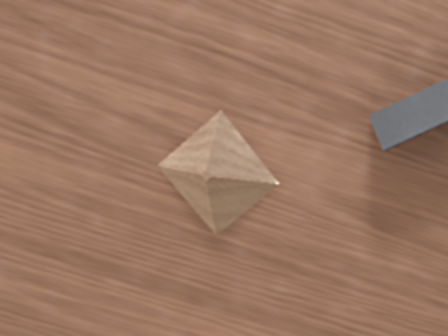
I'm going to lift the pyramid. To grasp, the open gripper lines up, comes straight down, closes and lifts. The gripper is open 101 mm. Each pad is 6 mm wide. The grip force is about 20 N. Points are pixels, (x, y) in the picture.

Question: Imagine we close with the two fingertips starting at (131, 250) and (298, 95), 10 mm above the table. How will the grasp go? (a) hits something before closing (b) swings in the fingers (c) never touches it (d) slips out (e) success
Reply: d
